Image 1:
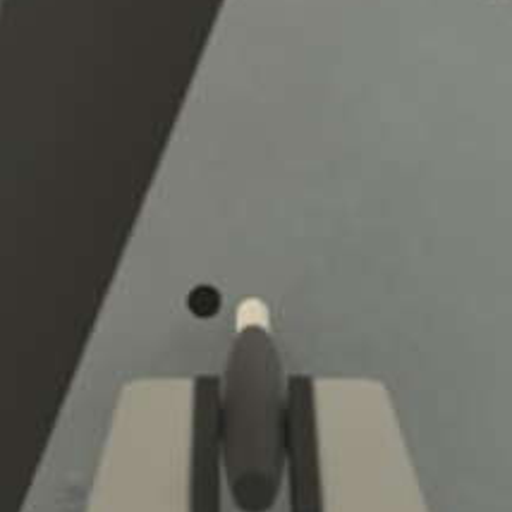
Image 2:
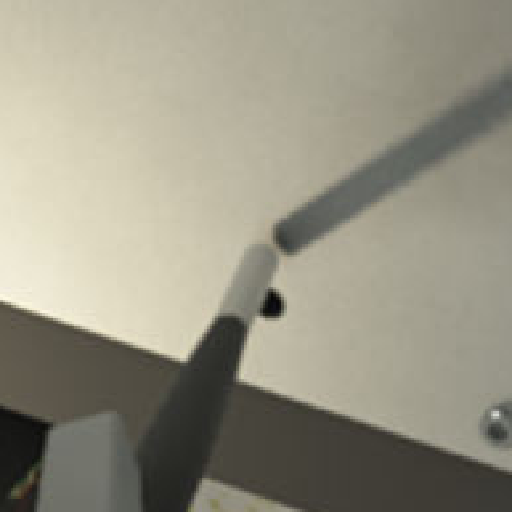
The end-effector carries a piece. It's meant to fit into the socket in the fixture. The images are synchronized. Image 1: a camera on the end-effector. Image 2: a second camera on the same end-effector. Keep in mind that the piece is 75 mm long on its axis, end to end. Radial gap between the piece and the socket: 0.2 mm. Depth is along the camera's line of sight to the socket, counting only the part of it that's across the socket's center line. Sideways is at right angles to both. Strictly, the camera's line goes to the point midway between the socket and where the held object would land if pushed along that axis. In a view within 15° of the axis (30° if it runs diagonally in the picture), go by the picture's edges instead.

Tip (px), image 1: (252, 314)
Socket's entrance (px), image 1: (204, 301)
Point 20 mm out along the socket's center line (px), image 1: (202, 291)
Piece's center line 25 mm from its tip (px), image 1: (253, 359)
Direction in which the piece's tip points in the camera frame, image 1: [0.01, -0.21, 0.98]
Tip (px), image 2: (261, 259)
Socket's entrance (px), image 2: (267, 302)
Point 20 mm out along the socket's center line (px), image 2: (180, 401)
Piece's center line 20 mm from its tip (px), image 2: (218, 355)
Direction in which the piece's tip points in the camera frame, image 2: [0.26, -0.54, 0.80]
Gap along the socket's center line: 1 mm
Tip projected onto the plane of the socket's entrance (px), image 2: (267, 252)
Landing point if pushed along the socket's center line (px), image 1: (252, 315)
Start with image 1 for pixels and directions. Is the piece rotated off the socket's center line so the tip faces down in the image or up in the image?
Up
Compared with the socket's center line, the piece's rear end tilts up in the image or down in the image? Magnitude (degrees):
13.5 deg down
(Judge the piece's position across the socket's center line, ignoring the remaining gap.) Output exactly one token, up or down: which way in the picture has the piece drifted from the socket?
down
